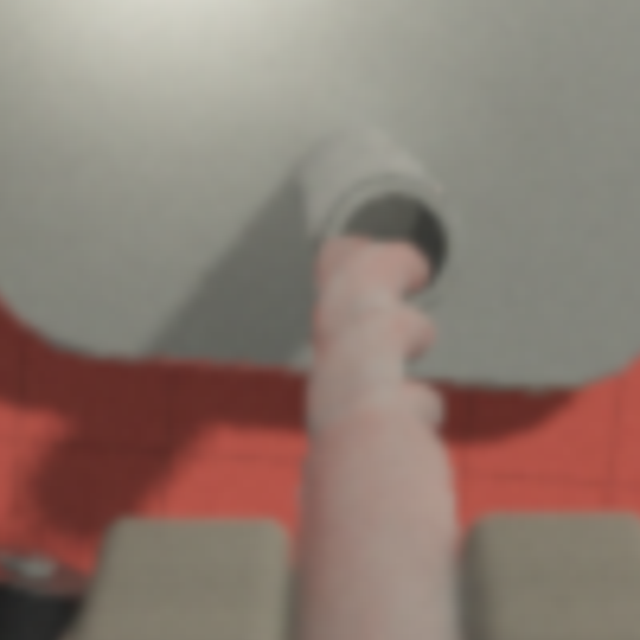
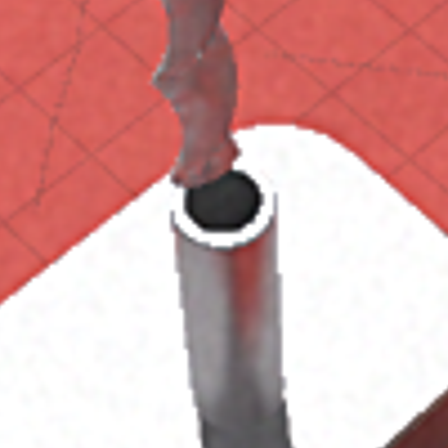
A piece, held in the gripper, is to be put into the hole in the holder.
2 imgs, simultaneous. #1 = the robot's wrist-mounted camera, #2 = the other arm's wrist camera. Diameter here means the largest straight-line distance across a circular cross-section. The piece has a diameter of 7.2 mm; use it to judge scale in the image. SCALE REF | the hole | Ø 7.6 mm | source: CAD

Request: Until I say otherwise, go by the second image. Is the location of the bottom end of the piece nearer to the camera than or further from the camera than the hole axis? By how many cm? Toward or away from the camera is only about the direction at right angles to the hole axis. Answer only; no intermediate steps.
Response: 0.2 cm nearer

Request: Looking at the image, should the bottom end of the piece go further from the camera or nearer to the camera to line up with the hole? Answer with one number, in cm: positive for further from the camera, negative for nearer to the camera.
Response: 0.2

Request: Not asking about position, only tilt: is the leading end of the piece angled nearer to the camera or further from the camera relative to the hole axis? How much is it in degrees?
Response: 5° further

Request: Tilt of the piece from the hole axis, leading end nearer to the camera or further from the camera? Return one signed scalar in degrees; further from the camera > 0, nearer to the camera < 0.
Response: 5

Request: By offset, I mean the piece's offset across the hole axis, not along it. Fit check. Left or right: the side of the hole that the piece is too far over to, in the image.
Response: Left

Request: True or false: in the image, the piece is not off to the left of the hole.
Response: False

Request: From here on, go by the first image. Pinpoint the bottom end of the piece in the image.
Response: (372, 267)

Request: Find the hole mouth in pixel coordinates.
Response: (392, 247)

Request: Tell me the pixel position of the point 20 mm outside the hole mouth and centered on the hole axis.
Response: (418, 290)

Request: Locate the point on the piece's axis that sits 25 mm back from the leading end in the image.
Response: (373, 354)

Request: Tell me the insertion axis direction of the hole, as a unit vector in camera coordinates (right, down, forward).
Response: [-0.05, -0.23, 0.97]

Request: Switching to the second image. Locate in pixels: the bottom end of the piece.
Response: (204, 165)

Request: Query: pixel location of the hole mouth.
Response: (222, 200)

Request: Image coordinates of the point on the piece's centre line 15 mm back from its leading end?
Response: (195, 82)

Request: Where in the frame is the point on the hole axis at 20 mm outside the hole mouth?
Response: (213, 76)

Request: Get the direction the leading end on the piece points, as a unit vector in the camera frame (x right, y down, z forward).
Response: [-0.04, 0.48, 0.87]

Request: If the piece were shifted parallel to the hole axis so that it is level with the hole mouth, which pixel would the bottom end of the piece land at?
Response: (208, 216)

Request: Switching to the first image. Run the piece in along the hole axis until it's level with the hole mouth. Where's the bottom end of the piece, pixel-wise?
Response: (363, 249)

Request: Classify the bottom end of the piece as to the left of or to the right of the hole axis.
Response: Left
